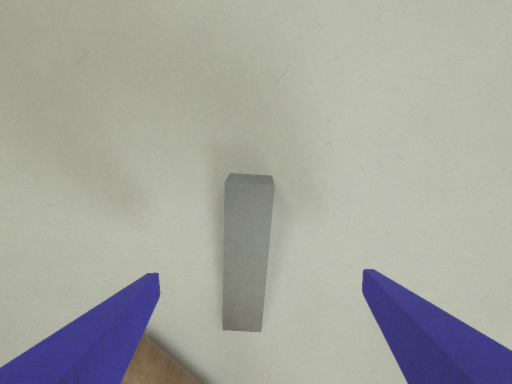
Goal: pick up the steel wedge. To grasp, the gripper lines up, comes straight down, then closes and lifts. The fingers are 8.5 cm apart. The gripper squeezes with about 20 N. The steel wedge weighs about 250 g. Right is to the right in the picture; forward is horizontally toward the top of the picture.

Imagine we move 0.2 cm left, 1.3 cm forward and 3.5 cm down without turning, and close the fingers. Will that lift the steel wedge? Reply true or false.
true

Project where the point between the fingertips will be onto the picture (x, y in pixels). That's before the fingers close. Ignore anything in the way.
(255, 225)

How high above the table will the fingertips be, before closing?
1.0 cm

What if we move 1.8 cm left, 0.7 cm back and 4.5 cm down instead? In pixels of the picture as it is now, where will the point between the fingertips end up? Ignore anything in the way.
(228, 254)

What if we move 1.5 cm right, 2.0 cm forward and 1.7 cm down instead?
(292, 223)

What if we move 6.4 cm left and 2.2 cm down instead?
(128, 260)

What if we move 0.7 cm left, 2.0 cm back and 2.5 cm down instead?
(246, 295)
